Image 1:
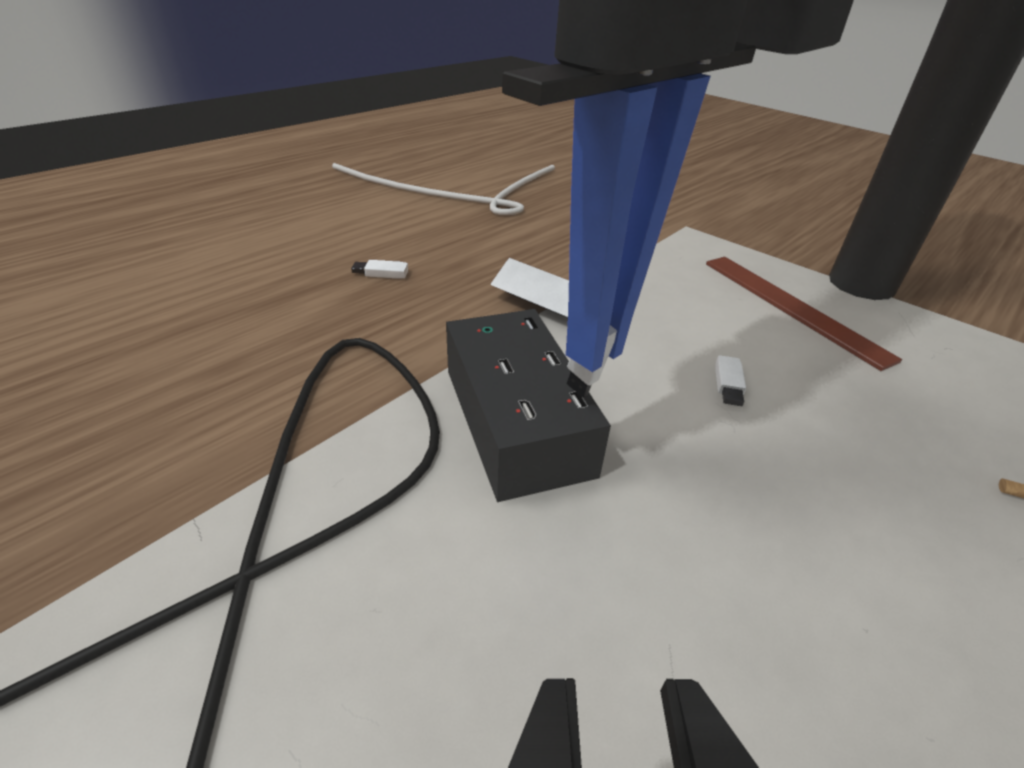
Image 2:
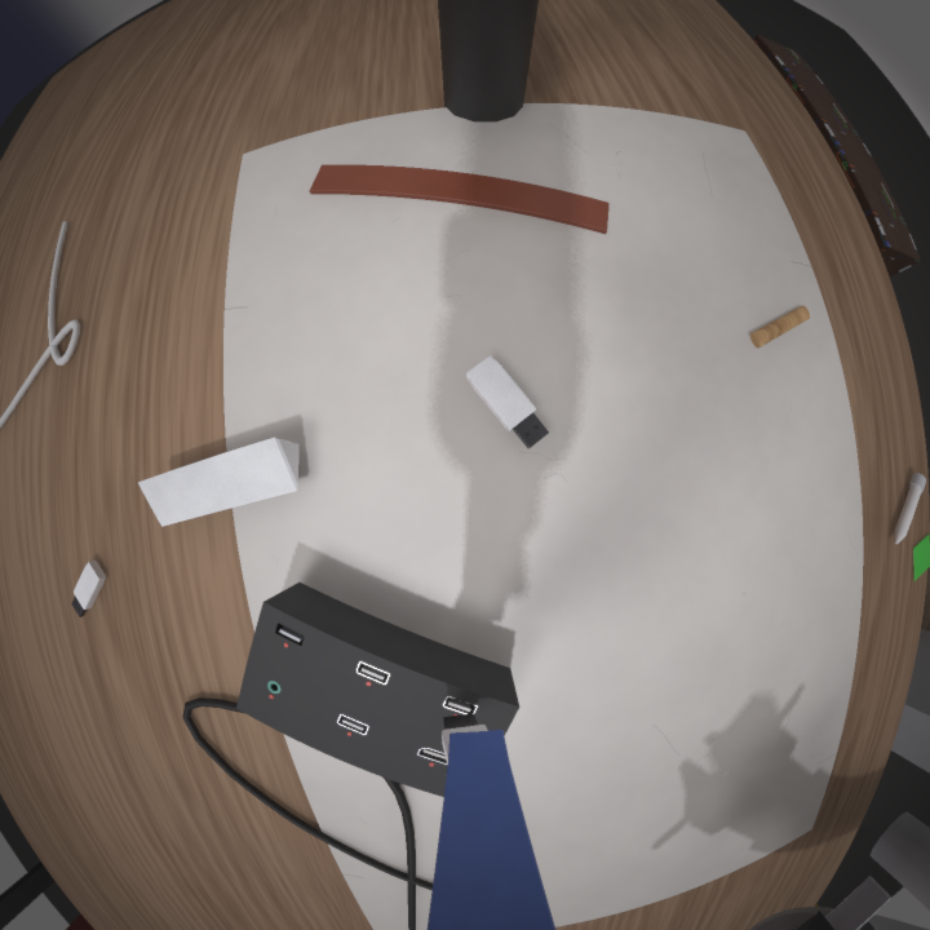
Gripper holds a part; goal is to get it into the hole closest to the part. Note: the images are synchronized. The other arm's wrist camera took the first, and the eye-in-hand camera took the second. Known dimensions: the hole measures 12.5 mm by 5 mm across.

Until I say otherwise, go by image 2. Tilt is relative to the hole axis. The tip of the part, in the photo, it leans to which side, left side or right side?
left
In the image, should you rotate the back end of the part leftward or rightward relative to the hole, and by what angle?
Leftward, 10°
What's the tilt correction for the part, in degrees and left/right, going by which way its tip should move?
10° right
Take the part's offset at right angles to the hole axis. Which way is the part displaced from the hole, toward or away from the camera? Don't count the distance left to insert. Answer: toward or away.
away
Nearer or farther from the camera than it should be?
farther
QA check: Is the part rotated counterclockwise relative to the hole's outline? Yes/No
Yes
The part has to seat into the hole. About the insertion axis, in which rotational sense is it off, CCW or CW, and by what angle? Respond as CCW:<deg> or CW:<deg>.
CCW:25
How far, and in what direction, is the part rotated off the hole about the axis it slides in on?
25 degrees counterclockwise
